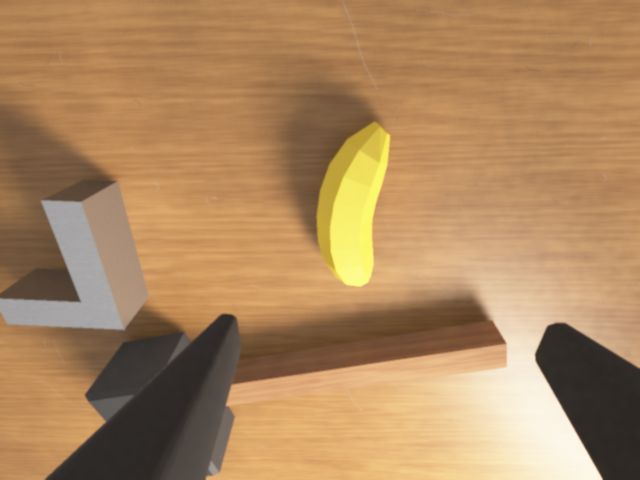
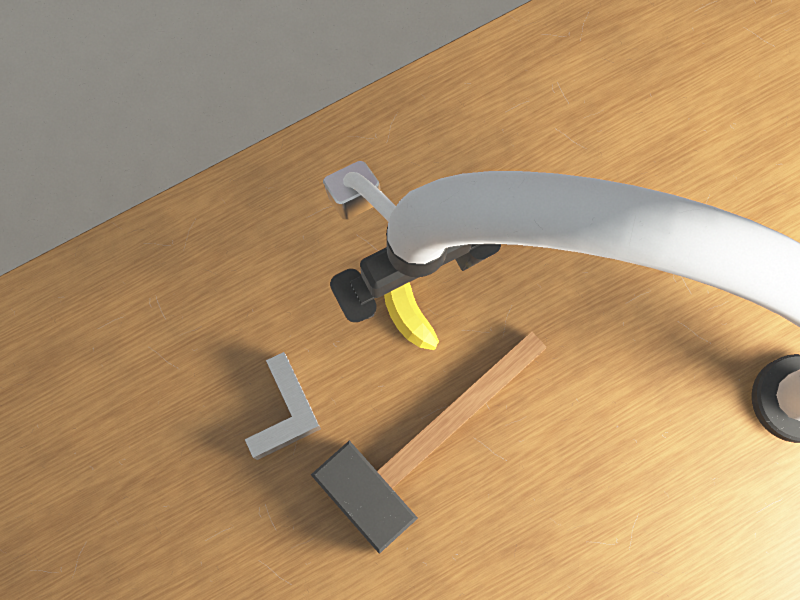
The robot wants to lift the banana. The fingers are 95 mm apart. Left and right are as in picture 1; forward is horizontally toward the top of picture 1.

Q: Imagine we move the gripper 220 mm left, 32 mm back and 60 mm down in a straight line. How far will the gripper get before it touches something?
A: All the way
